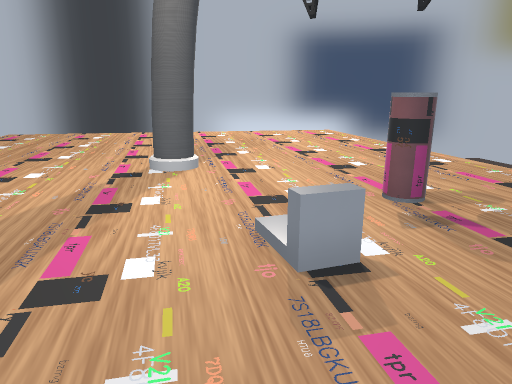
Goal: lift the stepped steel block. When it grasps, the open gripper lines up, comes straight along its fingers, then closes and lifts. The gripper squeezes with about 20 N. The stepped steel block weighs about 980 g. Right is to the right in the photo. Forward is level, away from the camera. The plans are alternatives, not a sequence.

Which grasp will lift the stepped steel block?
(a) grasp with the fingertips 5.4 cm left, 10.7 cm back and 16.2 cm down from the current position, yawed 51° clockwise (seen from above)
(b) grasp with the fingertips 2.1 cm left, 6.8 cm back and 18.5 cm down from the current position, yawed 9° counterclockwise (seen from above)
(a)

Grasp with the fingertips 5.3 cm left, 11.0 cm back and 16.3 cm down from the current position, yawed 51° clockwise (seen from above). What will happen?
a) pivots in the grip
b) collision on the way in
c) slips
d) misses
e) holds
e

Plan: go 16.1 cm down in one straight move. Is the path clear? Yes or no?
Yes
